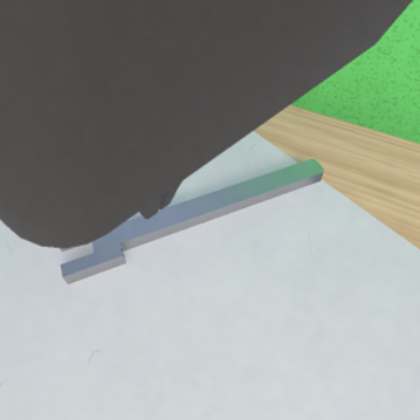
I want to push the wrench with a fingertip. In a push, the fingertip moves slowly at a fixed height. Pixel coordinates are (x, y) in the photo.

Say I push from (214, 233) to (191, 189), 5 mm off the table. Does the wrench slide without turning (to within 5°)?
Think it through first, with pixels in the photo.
In the photo, it goes mostly up.
The center of mass is at (190, 213).
The push's line passes right of the center of mass.
Pushing up, right of the center of mass, turns it counterclockwise.
Answer: No.
